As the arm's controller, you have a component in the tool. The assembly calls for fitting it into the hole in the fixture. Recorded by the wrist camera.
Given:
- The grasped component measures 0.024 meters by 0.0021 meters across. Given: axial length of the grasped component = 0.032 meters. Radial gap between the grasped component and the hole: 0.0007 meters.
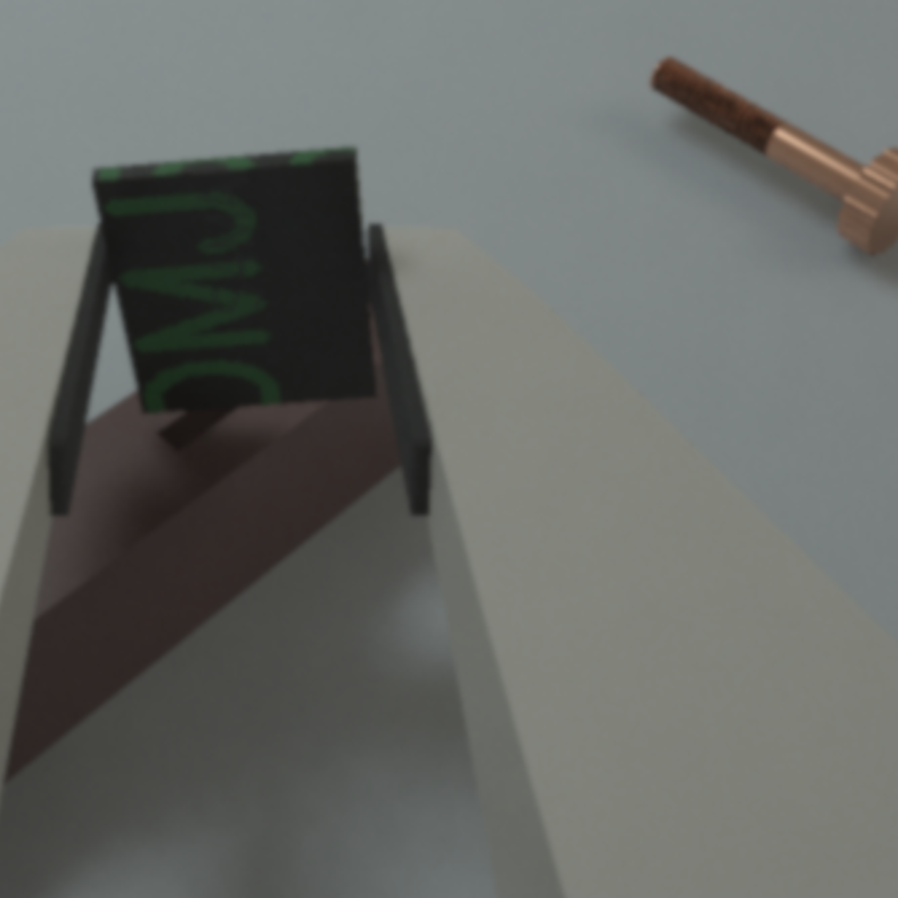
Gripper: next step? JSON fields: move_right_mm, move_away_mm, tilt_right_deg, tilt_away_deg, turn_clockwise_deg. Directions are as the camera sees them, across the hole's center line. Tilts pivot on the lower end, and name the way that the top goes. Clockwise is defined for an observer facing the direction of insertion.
{"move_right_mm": -0.4, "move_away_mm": 6.2, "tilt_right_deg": 6, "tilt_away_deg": 2, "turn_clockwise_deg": -43}
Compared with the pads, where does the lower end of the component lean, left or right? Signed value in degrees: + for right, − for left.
6.2
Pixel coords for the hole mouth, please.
(255, 379)
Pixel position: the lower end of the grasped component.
(259, 399)
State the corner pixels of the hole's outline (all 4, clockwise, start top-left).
(155, 433), (326, 313), (348, 329), (177, 451)
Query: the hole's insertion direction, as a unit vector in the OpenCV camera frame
[0.00, 0.81, 0.59]
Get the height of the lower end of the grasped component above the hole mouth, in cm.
0.37
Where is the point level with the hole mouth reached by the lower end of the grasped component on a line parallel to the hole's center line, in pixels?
(259, 424)
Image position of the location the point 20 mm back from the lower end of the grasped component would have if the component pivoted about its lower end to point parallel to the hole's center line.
(260, 253)
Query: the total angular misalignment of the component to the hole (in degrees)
6.4
